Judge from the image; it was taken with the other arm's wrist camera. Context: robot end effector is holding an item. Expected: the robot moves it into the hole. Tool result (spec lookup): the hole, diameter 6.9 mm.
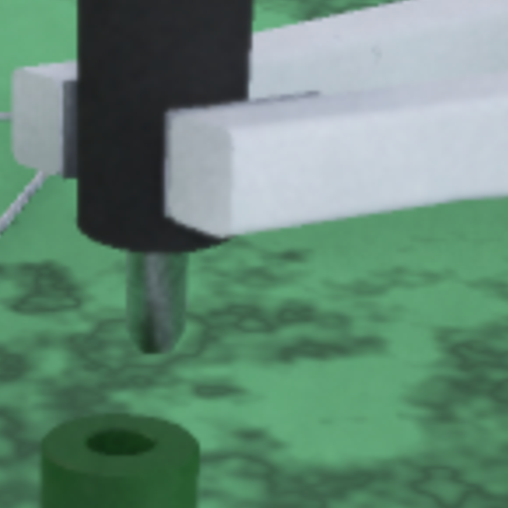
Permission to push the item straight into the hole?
No. Swing the item's rear end 7° away from the camera, pivoting on its leading end. Move the item 3 mm left and 7 mm towards the camera. Then push it straight in.
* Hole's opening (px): (120, 441)
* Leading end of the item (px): (154, 345)
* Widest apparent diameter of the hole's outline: 69 px
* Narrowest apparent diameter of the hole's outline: 26 px
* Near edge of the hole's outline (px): (119, 454)
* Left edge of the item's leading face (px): (134, 345)
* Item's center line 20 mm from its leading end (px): (160, 155)
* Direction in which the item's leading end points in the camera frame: [0.00, 0.86, 0.52]
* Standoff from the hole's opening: 8 mm
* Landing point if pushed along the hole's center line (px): (153, 416)
